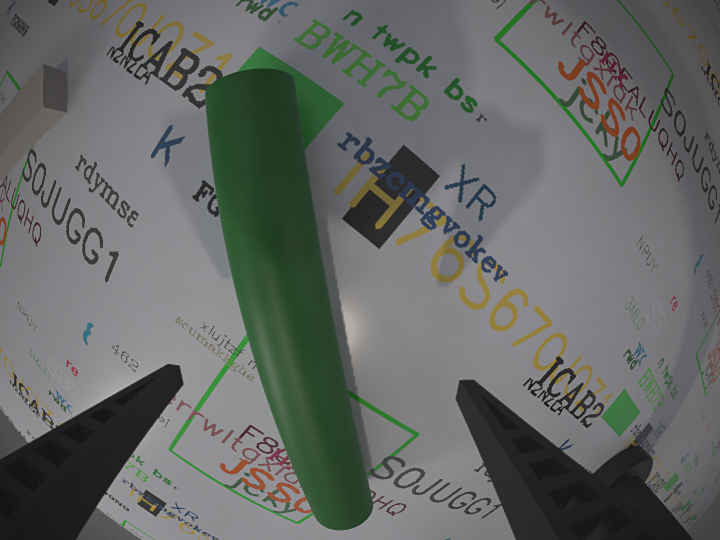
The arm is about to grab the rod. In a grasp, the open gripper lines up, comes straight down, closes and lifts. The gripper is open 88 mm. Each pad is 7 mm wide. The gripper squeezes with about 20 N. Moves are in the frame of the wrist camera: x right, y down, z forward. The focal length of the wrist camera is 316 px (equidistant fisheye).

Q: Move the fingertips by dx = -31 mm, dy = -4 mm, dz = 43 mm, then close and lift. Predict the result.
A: It's held firmly, and lifts cleanly.

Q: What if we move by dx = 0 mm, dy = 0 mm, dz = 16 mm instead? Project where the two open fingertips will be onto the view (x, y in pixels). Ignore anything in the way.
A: (202, 362) and (444, 374)

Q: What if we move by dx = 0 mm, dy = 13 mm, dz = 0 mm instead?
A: (187, 410) and (453, 425)

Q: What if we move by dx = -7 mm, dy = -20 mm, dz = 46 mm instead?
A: (216, 301) and (412, 309)

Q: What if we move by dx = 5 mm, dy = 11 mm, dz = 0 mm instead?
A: (197, 406) and (468, 418)

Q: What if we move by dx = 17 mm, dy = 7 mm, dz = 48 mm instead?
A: (269, 359) and (461, 363)

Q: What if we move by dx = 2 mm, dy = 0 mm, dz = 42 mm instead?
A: (234, 347) and (434, 355)

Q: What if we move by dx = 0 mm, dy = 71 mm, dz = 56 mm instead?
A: (253, 462) and (415, 469)
